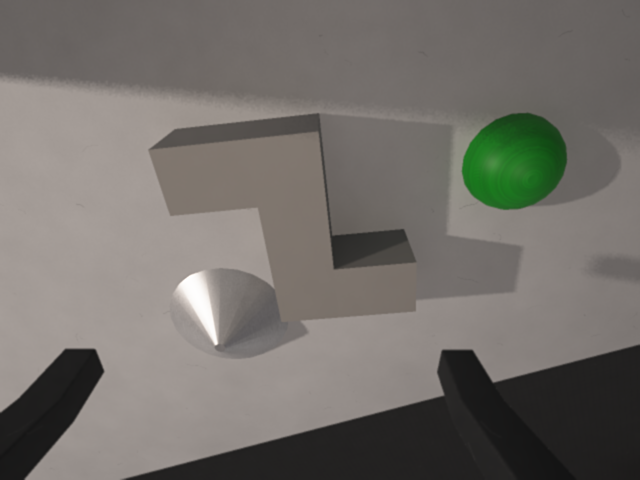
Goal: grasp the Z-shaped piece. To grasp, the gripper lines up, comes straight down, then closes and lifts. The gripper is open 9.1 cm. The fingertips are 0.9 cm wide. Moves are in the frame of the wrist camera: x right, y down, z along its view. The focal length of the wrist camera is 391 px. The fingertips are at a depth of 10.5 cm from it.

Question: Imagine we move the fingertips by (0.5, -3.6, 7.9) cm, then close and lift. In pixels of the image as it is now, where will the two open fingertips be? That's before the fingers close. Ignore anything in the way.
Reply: (205, 232) and (398, 232)

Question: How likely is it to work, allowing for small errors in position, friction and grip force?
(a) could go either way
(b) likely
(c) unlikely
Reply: a

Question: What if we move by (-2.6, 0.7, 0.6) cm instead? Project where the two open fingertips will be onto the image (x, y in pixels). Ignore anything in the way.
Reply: (19, 378) and (340, 379)

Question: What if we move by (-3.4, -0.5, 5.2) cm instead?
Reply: (88, 308) and (315, 308)
